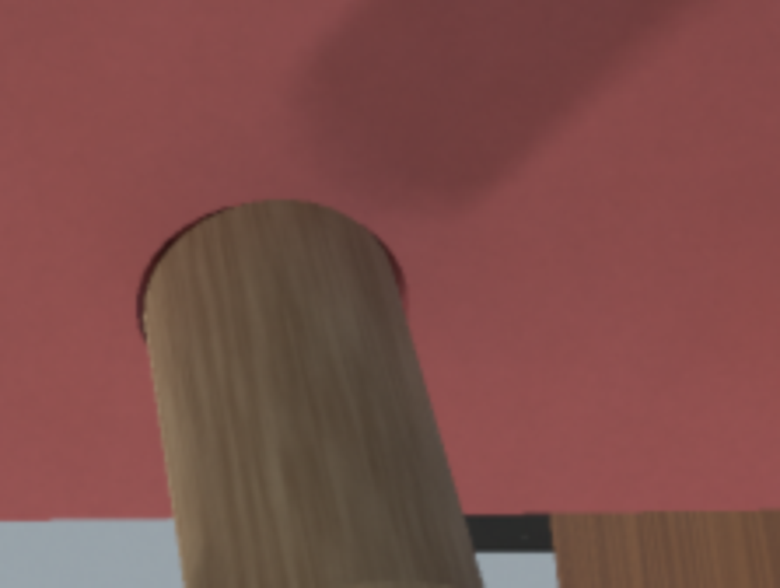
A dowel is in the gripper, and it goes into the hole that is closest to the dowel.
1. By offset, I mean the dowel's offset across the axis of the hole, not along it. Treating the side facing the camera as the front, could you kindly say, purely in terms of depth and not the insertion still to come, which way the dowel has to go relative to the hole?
Toward the back

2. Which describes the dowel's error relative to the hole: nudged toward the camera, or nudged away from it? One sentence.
It's nudged toward the camera.

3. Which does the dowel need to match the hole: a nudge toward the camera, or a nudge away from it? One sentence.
It needs a nudge away from the camera.

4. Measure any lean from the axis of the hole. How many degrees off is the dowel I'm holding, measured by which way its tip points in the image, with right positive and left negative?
-7°

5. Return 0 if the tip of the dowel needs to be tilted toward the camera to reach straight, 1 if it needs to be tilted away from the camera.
0

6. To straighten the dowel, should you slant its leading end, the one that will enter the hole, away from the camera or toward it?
toward

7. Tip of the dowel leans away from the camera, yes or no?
Yes
